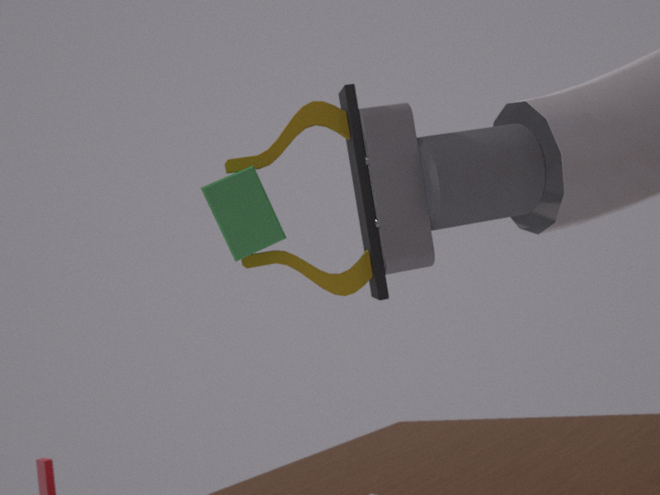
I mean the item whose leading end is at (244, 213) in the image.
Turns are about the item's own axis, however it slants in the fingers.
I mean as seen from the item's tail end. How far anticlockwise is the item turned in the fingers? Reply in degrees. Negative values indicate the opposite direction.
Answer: -15

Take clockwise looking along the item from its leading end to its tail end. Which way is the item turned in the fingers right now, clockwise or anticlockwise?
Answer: Anticlockwise

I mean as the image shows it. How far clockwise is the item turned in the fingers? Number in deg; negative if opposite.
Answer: -15

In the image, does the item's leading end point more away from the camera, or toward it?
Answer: Toward

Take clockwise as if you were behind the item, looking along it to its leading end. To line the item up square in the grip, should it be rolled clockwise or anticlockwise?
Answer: Anticlockwise
